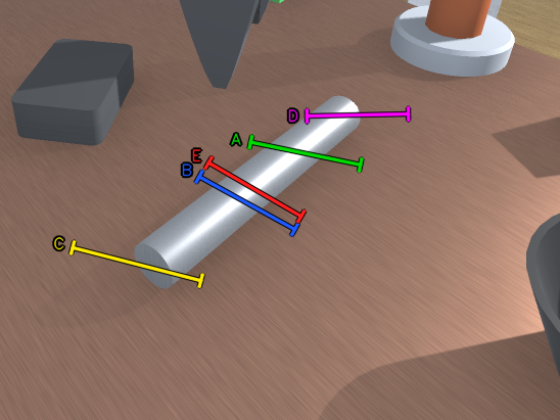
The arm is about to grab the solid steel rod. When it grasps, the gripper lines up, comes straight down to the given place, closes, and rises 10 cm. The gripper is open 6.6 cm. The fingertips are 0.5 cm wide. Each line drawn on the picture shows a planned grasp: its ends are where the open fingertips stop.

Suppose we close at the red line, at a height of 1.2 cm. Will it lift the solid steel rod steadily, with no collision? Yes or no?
Yes
